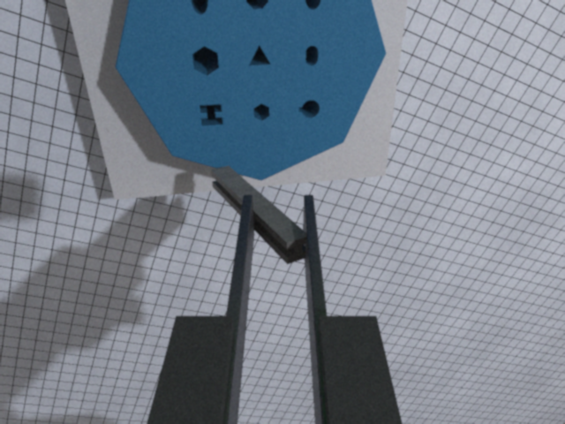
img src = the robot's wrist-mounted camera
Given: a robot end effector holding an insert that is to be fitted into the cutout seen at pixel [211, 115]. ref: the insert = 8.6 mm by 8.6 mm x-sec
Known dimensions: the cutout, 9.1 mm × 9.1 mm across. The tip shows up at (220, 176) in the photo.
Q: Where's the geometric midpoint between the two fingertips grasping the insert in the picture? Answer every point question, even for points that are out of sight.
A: (278, 215)
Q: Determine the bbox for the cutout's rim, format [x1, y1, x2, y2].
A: [199, 104, 222, 126]
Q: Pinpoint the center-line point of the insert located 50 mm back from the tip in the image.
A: (272, 225)
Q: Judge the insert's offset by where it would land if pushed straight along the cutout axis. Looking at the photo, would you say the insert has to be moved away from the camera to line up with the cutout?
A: No
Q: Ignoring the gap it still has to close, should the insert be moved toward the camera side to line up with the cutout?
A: Yes
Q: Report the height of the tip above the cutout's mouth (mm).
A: 7.1 mm
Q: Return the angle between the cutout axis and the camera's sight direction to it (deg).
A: 19°
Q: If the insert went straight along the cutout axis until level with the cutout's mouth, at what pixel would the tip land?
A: (219, 169)
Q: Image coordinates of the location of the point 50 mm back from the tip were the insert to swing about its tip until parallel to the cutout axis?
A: (227, 239)
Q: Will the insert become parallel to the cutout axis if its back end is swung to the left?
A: Yes
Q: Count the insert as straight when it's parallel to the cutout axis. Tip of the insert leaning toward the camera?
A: No
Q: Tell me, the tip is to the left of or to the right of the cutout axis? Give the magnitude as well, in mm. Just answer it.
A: Right, 1.6 mm
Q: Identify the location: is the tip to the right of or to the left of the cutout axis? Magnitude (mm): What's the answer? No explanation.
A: Right, 1.6 mm
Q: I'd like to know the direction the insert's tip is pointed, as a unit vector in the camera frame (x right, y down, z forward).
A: [-0.48, -0.42, 0.77]
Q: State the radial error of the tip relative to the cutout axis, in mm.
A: 26.1 mm
